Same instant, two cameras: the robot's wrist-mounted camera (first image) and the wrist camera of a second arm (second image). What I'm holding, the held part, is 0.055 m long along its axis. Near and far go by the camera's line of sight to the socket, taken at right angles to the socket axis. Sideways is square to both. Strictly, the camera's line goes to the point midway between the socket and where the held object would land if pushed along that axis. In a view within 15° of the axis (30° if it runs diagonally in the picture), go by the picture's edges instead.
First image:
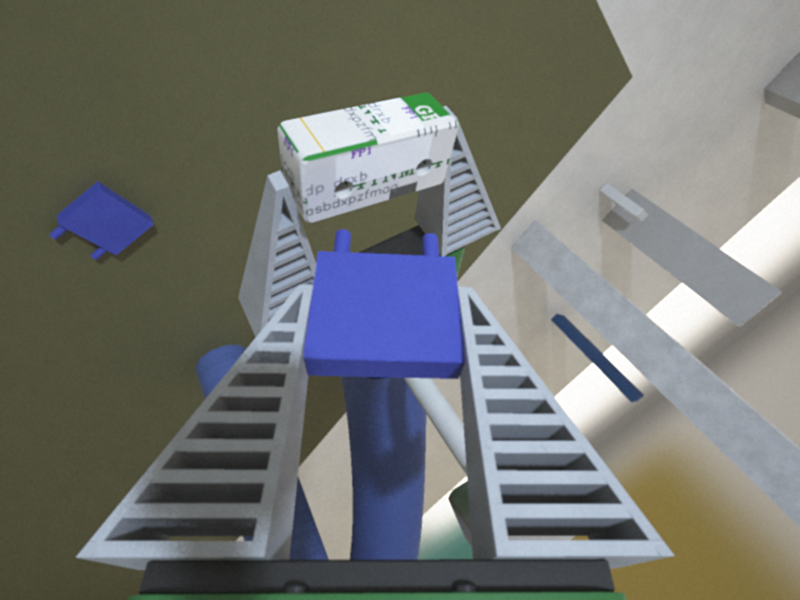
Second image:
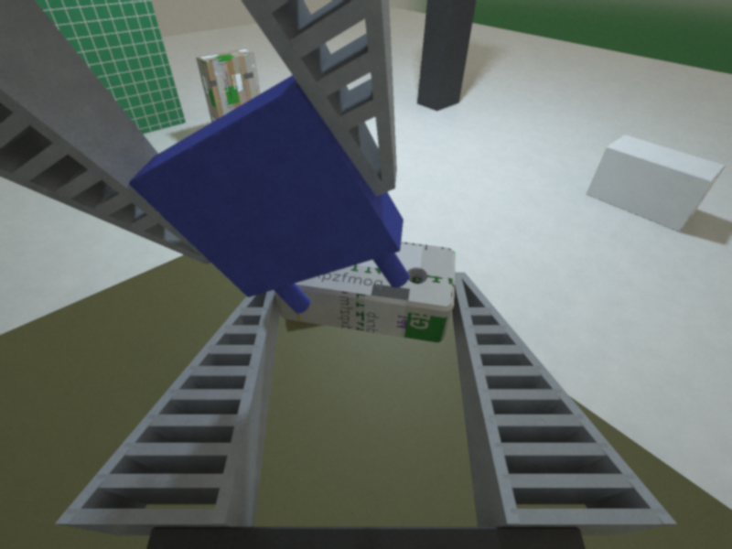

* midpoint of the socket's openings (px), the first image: [385, 178]
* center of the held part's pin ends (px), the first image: [386, 235]
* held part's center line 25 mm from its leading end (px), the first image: [385, 289]
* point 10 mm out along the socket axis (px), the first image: [399, 196]
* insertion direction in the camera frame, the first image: [-0.50, -0.74, 0.45]
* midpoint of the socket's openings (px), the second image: [368, 268]
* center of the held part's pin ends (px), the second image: [349, 294]
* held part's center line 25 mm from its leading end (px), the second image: [297, 231]
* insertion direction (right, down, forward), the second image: [-0.01, 0.67, 0.75]
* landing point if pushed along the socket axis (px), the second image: [349, 313]
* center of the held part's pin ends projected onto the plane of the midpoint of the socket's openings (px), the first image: [374, 219]
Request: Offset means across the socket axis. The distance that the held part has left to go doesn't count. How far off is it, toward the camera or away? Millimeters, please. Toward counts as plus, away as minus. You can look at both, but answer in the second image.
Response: +18 mm
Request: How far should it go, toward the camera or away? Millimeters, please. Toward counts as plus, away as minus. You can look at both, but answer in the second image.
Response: -18 mm
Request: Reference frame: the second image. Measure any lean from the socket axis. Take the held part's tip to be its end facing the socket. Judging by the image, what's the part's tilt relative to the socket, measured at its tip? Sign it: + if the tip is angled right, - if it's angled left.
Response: 29°
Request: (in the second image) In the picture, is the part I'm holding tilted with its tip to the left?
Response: No
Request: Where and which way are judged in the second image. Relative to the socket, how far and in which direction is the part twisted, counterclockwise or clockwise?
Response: It's twisted 3° counterclockwise.
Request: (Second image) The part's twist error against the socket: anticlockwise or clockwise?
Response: The twist error is anticlockwise.
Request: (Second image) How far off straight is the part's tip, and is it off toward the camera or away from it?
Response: 7°, toward the camera
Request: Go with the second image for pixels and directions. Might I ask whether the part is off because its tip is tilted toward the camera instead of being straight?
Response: Yes
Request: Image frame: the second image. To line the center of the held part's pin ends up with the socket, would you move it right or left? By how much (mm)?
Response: 6 mm right
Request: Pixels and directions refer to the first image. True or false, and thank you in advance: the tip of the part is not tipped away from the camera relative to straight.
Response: False
